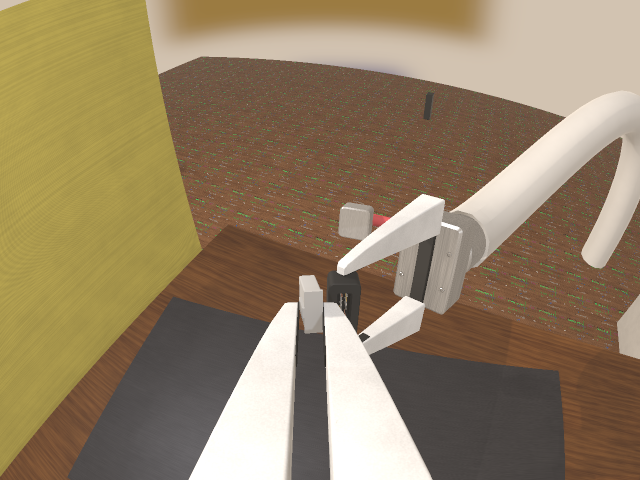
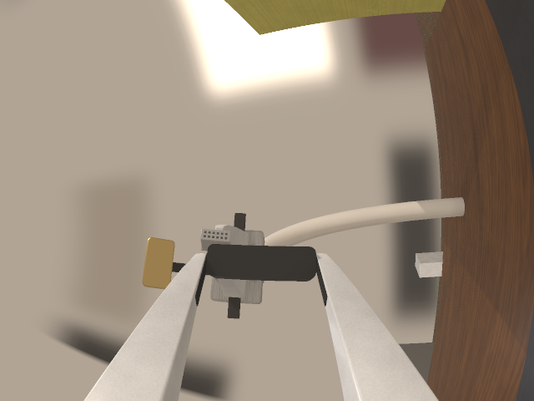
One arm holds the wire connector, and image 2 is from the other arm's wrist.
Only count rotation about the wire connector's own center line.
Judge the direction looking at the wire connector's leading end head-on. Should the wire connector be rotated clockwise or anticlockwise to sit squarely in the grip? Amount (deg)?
1° anticlockwise
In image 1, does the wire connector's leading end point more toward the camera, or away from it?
away
